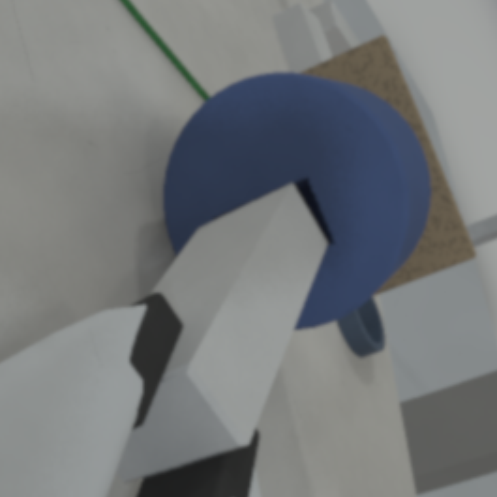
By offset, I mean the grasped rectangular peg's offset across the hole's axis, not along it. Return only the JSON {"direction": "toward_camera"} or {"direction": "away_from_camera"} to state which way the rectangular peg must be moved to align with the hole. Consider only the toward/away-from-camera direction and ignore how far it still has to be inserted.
{"direction": "away_from_camera"}
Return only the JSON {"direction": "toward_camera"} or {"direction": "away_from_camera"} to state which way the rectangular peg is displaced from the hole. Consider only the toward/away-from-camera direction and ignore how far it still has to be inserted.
{"direction": "toward_camera"}
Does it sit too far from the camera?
No.
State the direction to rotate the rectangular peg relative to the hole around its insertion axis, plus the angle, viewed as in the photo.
clockwise, 2°
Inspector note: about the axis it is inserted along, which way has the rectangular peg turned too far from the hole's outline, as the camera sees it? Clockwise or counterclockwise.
counterclockwise
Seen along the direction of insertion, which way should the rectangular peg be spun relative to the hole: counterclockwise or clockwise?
It should be spun clockwise.
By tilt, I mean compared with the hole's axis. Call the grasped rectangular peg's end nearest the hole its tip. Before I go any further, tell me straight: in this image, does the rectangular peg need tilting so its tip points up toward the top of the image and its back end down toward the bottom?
No
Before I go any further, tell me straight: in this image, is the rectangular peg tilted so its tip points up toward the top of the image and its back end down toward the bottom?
Yes
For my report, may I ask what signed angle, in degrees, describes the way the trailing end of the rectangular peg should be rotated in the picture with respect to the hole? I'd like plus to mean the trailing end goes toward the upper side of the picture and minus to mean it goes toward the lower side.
+18°
